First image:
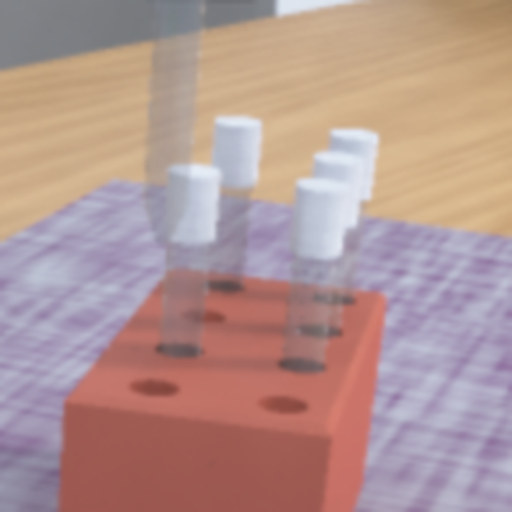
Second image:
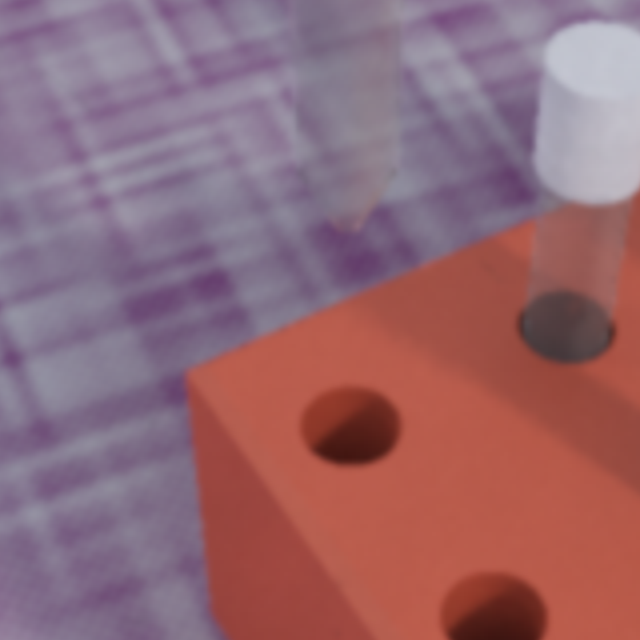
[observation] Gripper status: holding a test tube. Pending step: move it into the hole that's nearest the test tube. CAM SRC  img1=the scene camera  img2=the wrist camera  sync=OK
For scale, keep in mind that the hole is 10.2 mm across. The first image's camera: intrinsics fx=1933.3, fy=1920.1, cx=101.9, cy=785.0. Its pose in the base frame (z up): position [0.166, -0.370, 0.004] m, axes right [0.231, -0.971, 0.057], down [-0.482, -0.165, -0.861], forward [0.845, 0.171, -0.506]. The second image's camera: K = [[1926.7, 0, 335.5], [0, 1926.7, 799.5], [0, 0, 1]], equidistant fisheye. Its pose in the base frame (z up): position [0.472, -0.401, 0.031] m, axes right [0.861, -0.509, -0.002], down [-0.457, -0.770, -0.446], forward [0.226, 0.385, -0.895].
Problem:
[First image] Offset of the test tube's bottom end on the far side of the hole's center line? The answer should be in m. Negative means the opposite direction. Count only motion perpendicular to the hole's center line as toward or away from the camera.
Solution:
0.000

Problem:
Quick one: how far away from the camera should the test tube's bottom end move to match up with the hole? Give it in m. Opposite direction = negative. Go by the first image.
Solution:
0.000
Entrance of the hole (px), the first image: (154, 387)
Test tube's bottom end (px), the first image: (162, 243)
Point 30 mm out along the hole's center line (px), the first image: (165, 237)
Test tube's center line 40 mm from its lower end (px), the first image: (178, 23)
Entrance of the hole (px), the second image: (351, 425)
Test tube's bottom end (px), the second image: (347, 223)
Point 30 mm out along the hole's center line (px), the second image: (352, 216)
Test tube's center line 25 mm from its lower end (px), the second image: (347, 7)
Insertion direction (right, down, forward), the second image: [0.00, 0.45, 0.90]
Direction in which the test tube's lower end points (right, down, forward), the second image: [0.01, 0.44, 0.90]
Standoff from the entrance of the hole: 0.029 m
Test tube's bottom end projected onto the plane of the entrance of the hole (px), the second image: (346, 423)
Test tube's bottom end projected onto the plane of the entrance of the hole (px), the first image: (151, 388)
